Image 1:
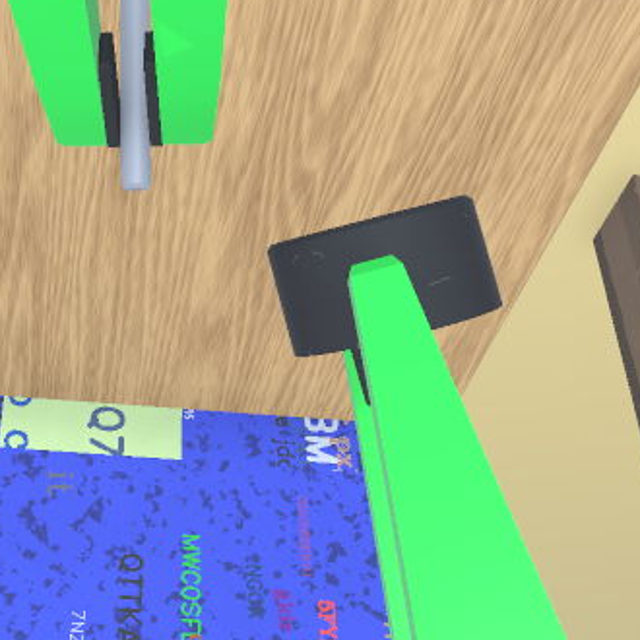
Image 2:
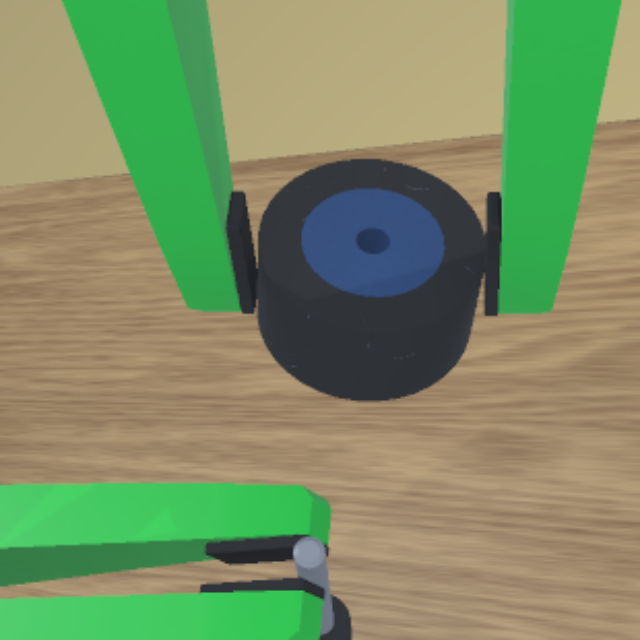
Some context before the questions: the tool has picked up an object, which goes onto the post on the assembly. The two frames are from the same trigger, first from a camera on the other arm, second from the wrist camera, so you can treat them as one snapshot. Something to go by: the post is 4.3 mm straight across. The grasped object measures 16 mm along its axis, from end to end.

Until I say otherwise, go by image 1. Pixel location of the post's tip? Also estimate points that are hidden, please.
(135, 189)
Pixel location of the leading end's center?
(367, 220)
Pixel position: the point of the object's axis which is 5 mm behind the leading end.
(376, 254)
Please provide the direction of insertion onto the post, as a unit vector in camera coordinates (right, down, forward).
[-0.01, -0.99, 0.16]
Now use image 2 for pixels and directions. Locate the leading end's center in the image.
(364, 316)
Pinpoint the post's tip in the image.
(309, 551)
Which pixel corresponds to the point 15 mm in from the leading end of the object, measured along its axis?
(372, 246)
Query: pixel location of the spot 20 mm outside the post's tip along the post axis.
(301, 507)
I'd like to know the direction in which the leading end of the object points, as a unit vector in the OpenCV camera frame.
[-0.09, 0.62, 0.78]
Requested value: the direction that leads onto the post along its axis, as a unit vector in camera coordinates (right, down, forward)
[-0.01, 0.42, 0.91]
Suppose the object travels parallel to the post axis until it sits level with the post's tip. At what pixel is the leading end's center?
(364, 328)
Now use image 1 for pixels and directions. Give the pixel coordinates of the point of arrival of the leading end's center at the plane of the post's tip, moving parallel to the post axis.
(366, 190)
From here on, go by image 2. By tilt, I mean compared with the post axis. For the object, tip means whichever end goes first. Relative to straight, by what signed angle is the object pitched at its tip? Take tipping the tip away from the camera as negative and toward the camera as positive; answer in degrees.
+13°
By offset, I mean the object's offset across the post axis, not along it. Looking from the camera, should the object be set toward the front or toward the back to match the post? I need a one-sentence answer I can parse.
It should be set toward the front.
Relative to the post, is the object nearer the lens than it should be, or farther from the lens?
Farther
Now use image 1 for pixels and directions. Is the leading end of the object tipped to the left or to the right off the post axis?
Left
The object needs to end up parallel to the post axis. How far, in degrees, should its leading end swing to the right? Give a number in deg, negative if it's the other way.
14
